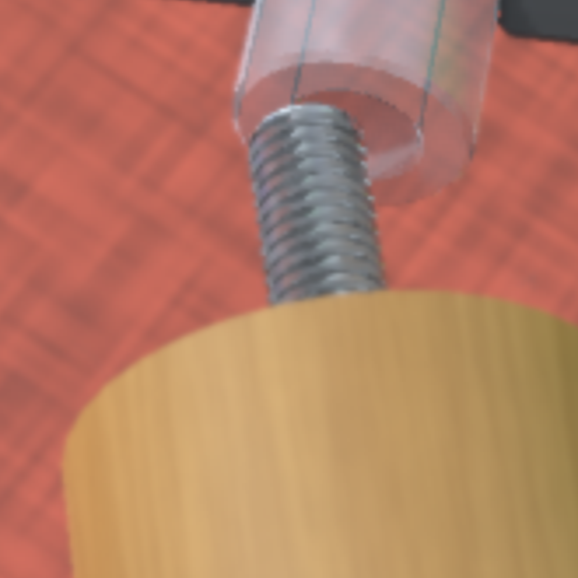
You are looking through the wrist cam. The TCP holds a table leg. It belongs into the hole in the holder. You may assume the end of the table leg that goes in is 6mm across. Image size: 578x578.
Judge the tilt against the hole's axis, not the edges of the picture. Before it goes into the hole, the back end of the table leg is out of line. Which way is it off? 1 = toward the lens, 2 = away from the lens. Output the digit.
1

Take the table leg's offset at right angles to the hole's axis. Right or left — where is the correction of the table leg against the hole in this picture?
Right

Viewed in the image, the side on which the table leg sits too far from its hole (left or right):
Left

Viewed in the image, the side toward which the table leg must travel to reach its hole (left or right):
Right

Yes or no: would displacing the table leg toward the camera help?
No

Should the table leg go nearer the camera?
No

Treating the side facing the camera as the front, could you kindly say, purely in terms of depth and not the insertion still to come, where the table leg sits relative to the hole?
In front of it

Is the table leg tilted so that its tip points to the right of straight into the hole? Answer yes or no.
no
